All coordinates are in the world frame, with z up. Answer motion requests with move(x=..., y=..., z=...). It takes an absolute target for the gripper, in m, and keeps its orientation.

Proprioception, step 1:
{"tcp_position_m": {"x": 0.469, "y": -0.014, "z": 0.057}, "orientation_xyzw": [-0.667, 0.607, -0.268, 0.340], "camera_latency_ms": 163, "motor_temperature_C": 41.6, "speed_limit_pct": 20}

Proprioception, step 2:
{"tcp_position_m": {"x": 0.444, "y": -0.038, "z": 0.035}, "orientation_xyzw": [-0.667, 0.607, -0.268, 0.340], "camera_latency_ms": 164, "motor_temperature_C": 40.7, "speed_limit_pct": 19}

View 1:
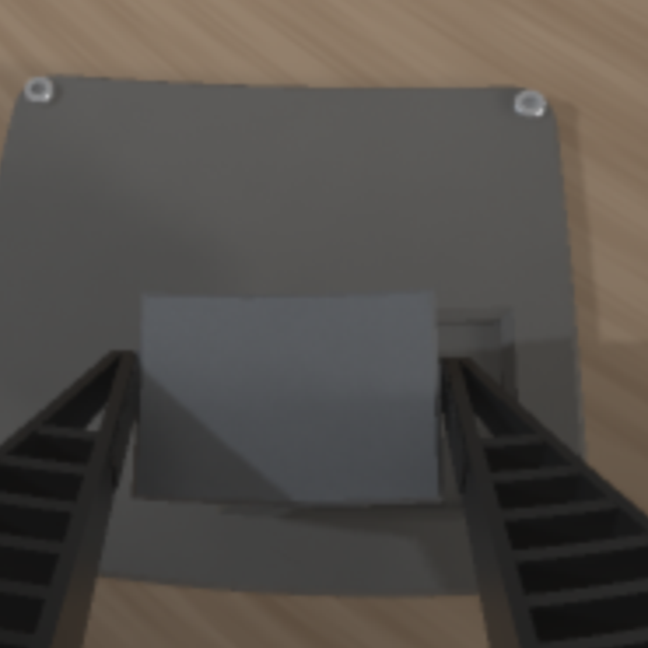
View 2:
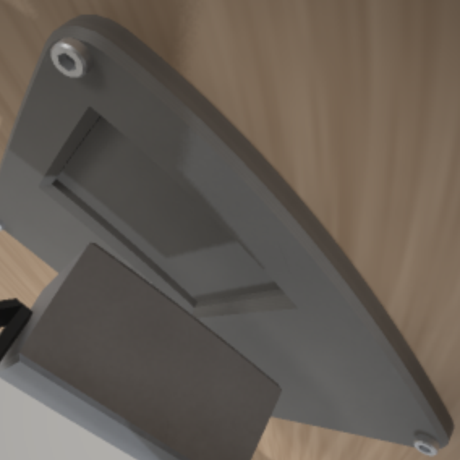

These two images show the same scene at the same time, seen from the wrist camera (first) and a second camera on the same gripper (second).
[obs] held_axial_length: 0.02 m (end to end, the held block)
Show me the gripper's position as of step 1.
{"x": 0.469, "y": -0.014, "z": 0.057}

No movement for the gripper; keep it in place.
move(x=0.444, y=-0.038, z=0.035)

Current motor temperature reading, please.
40.7 C
